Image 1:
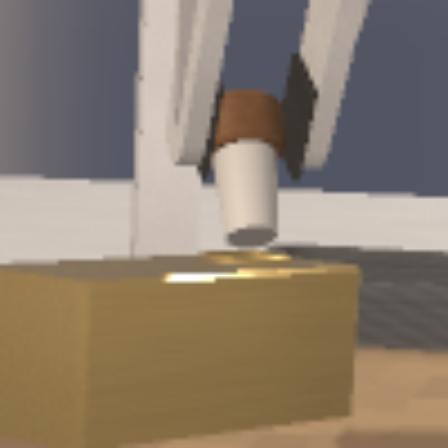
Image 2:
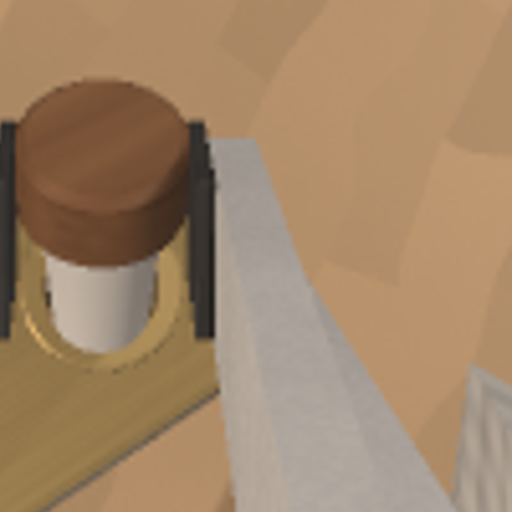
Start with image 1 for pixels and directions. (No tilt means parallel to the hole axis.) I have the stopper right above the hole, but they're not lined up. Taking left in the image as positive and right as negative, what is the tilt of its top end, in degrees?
7.4°
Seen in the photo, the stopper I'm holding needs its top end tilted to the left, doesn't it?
No
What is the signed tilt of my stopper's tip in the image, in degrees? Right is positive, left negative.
7.4°
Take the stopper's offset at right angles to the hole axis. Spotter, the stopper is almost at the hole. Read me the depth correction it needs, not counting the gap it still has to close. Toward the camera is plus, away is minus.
-3.1 mm
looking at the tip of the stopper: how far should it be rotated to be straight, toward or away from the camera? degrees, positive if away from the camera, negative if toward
+28.8°
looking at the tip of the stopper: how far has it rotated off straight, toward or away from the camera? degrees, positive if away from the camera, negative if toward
-28.8°
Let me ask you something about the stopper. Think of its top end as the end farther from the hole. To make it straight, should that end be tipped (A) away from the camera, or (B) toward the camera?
B
